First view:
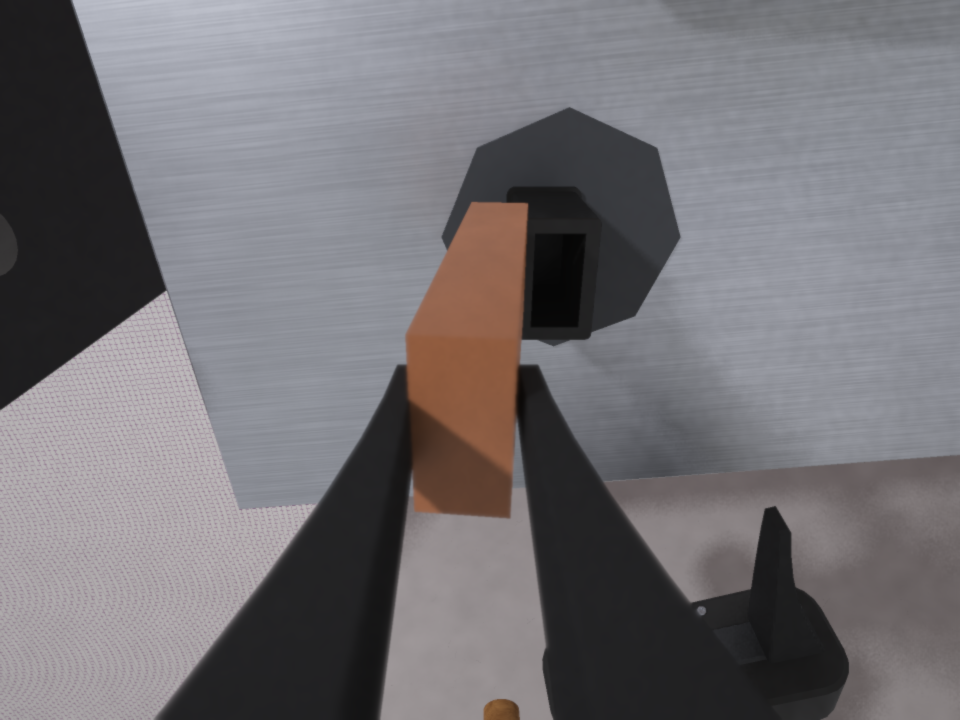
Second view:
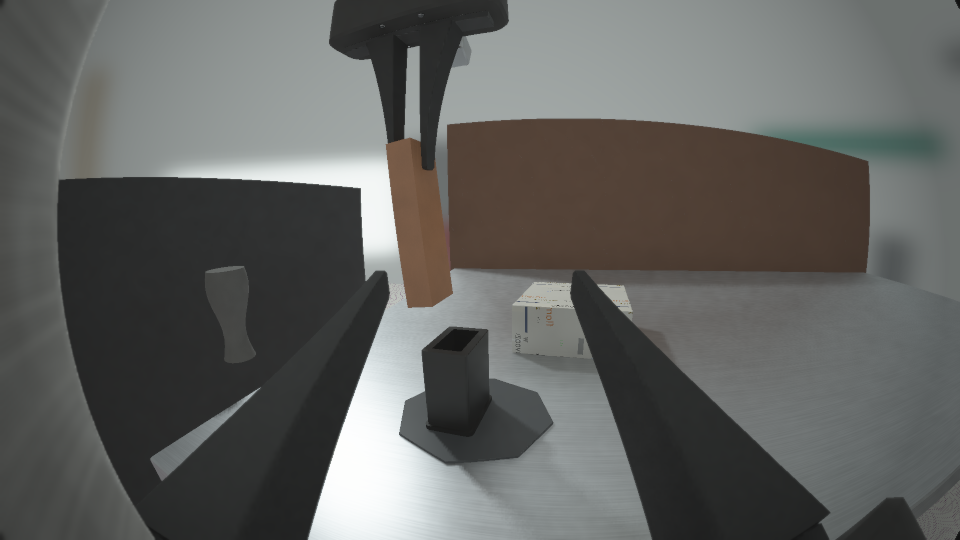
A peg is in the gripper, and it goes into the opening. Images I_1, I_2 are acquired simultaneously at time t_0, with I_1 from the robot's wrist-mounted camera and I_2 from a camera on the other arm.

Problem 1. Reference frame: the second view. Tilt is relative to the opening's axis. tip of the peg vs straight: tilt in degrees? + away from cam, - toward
-2°

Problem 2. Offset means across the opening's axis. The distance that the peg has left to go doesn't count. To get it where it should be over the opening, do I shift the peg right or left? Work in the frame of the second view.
right

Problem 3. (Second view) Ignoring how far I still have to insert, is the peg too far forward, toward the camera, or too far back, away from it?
It's too far back.

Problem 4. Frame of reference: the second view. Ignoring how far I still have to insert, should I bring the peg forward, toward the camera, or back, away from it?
I should bring it forward.

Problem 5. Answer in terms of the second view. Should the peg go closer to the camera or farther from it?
Closer

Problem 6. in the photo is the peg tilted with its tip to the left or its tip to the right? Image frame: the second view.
right
